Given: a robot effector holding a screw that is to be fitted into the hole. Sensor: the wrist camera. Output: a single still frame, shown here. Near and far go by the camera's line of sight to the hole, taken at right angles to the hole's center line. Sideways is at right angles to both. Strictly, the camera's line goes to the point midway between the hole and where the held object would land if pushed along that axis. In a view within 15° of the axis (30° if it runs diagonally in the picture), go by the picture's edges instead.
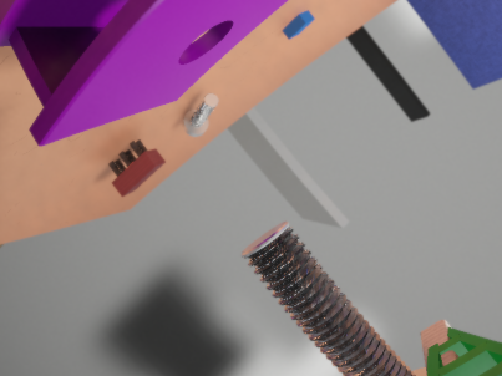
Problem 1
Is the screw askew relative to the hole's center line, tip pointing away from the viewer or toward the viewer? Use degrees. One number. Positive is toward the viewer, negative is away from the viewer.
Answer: -6
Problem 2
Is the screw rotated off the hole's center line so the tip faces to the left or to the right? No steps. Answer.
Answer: Right
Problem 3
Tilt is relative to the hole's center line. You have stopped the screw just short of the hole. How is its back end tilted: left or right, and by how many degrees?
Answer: Left, 6°
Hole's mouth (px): (206, 42)
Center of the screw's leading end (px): (263, 237)
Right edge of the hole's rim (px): (233, 23)
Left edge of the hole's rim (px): (179, 63)
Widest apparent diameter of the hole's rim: 68 px
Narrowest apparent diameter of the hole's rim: 17 px
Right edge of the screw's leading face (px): (287, 220)
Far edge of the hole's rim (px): (208, 51)
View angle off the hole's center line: 75°
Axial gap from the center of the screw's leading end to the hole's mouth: 35 mm
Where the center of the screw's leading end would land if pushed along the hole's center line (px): (150, 95)
